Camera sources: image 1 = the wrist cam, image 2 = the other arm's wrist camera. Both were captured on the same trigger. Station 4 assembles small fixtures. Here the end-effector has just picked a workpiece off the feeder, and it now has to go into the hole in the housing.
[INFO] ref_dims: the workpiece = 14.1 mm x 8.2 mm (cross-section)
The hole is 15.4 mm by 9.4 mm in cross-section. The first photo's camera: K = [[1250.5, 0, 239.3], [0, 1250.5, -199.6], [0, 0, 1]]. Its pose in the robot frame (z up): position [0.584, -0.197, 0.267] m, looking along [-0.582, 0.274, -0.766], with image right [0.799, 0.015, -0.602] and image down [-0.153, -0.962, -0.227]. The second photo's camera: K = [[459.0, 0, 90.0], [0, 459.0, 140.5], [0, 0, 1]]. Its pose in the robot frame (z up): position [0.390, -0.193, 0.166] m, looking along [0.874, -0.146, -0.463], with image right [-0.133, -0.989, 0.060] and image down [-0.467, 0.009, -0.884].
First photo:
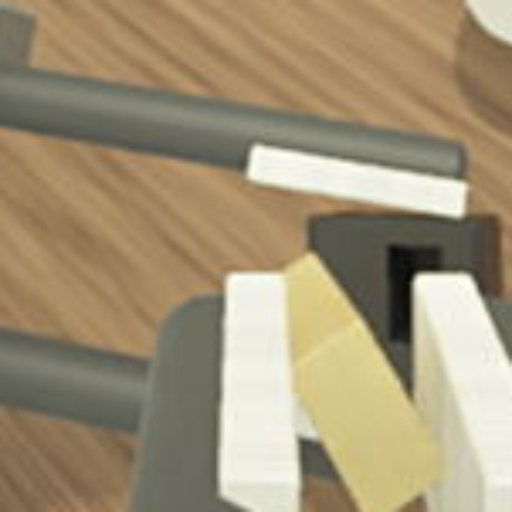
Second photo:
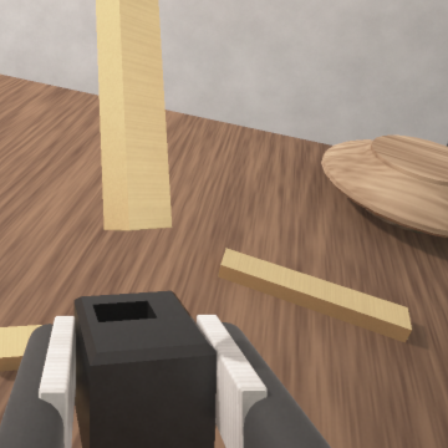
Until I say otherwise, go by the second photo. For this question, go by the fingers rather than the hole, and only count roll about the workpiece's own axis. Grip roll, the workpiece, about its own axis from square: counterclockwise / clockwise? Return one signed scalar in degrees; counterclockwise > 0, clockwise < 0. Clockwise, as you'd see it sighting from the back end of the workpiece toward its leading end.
32.0
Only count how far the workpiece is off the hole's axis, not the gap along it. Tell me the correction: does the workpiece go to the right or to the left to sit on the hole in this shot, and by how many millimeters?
To the left, 3 millimeters
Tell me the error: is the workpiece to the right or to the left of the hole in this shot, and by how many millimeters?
To the right, 3 millimeters
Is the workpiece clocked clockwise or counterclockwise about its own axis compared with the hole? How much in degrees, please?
counterclockwise, 32.0°
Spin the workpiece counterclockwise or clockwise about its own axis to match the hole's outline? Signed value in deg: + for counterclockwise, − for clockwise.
-32.0
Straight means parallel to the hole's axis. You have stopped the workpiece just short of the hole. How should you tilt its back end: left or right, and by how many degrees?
Right, 3.8°
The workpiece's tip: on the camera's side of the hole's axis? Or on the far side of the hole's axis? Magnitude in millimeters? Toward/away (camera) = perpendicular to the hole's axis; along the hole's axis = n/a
camera's side, 11 mm
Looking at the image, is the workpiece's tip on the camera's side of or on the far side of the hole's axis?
camera's side
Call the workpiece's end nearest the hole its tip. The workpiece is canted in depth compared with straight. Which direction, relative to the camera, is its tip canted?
Toward the camera
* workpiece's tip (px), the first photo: (314, 310)
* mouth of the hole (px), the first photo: (415, 294)
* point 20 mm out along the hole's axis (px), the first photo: (394, 306)
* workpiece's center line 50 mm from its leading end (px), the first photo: (338, 361)
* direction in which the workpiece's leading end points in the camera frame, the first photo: [0.00, 0.28, 0.96]
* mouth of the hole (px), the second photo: (124, 311)
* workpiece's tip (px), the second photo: (138, 229)
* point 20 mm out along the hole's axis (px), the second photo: (125, 237)
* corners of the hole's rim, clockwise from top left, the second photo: (92, 304), (147, 300), (157, 318), (98, 322)
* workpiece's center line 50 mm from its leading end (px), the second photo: (128, 24)
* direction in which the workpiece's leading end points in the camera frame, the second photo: [0.03, 0.99, -0.15]
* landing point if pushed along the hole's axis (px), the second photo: (136, 334)
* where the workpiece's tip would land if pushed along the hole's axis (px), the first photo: (350, 294)
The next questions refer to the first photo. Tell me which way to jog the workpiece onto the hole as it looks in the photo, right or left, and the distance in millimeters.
Right, 11 millimeters
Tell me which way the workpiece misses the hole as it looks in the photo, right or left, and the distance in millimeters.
Left, 11 millimeters
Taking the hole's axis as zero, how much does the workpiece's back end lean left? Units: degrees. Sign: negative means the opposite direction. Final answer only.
-16.6
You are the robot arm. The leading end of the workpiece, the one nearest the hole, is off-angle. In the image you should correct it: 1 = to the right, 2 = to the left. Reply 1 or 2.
1
